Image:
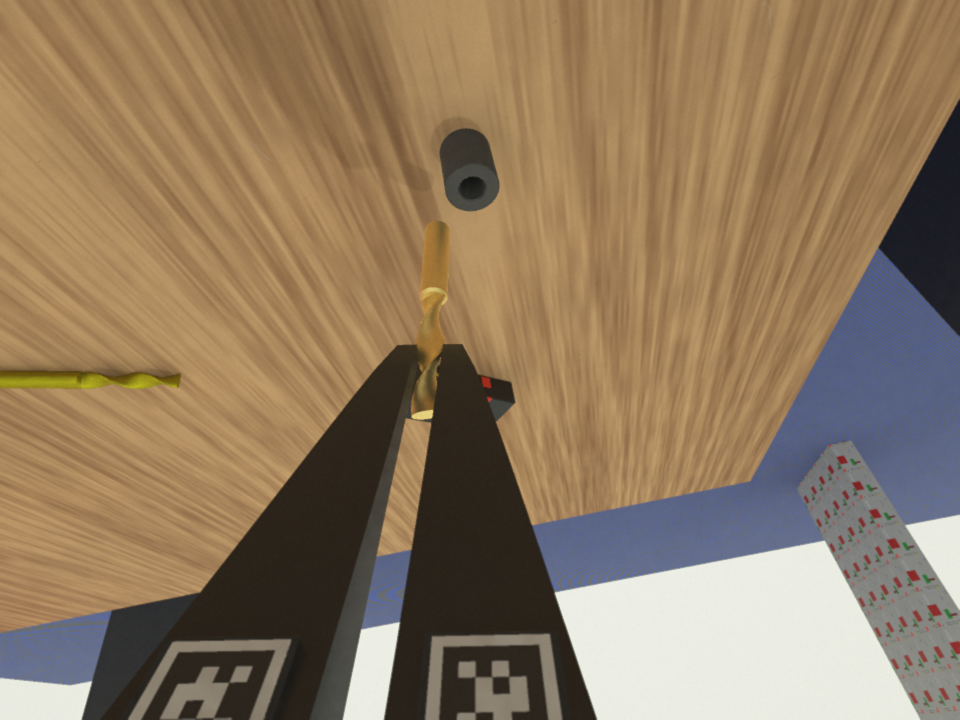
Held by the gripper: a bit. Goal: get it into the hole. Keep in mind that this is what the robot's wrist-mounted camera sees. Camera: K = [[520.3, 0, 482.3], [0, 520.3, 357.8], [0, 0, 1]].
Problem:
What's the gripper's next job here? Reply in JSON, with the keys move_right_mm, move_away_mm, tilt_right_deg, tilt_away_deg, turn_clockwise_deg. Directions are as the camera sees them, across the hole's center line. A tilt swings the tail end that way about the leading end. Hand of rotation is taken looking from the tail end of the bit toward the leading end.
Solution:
{"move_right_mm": 15.8, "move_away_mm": -14.5, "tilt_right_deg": 7, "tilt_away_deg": 1, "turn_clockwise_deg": 0}
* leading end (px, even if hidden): [437, 229]
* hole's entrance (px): [472, 188]
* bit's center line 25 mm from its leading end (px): [435, 272]
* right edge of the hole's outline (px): [485, 186]
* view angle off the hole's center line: 35°
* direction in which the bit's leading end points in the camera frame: [-0.02, -0.79, 0.62]
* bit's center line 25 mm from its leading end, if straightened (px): [443, 272]
